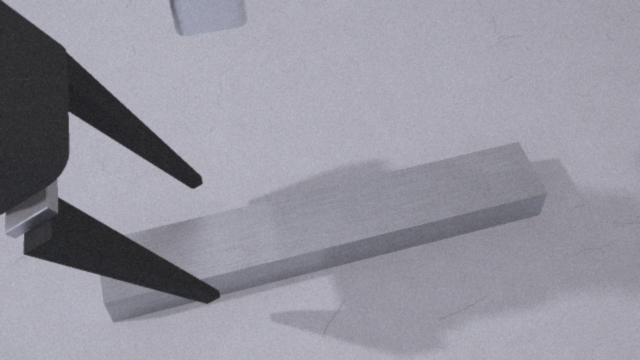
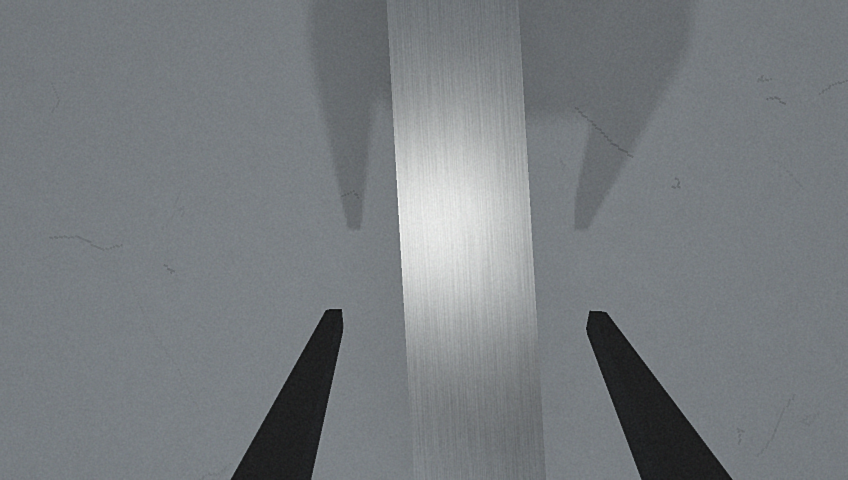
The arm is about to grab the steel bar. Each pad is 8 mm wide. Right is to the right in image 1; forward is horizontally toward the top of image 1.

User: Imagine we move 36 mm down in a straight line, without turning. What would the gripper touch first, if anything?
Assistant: The table
